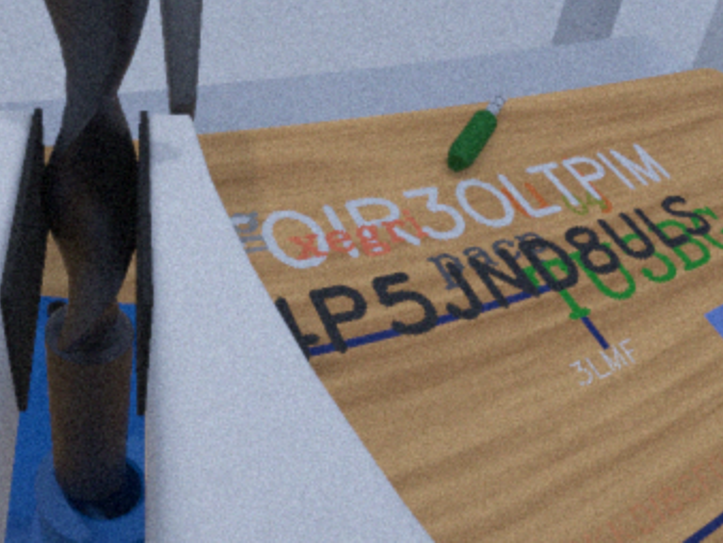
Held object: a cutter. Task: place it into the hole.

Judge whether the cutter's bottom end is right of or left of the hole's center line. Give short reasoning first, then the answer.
Lower end at (89, 474), hole at (104, 485)
Gap along the axis ≈ 0.5 mm
Pushed straight in, it lands at (89, 475)
Its miss has a component of 14.9 px left
Scale that way ≈ 6.15 px/mm
Offset = 14.9 / 6.15 = 2.4 mm
Answer: Left
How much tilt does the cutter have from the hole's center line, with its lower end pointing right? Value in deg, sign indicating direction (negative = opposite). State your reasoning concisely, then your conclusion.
Lower end at (89, 474)
50 mm back along its center line: (89, 260)
If it were straight, that would be at (91, 281)
The difference has a component of 3.0 px left
At about 8.67 px/mm, that's 3.0 / 8.67 = 0.3 mm
Its top leans asin(0.3 / 50) = 0° that way
Answer: 0
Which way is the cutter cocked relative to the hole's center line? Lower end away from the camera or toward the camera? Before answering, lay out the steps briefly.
Lower end at (89, 474)
50 mm back along its center line: (89, 260)
If it were straight, that would be at (91, 281)
The difference has a component of 22.1 px away from the camera
At about 6.27 px/mm, that's 22.1 / 6.27 = 3.5 mm
Its top leans asin(3.5 / 50) = 4° that way, so its lower end points toward the camera
Answer: Toward
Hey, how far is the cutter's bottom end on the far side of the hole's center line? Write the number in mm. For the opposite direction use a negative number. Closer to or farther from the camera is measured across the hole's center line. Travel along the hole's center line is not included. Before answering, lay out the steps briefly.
Lower end at (89, 474), hole at (104, 485)
Gap along the axis ≈ 0.5 mm
Pushed straight in, it lands at (89, 475)
Its miss has a component of 9.6 px away from the camera
Scale that way ≈ 5.16 px/mm
Offset = 9.6 / 5.16 = 1.9 mm
Answer: +1.9
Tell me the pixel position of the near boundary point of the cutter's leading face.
(88, 497)
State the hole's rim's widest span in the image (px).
76
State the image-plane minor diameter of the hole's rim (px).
63
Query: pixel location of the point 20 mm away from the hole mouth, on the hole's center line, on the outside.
(106, 428)
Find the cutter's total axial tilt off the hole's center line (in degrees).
4
